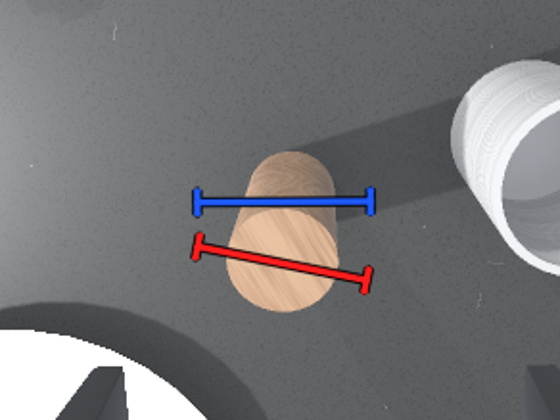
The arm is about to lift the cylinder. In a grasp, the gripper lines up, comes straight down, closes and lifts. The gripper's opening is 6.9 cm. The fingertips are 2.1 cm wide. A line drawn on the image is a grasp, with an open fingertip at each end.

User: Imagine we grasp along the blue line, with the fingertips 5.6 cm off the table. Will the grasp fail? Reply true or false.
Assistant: false
